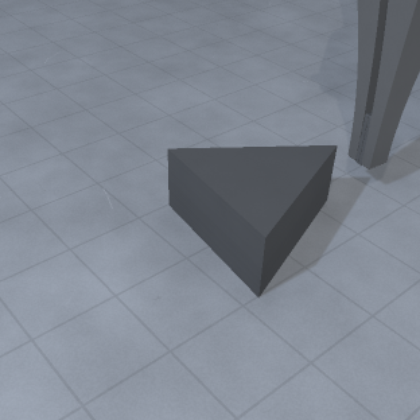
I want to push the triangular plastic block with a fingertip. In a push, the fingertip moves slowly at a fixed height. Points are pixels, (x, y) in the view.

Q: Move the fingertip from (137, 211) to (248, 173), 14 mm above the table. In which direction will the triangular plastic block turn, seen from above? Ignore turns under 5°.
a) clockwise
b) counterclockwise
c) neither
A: a
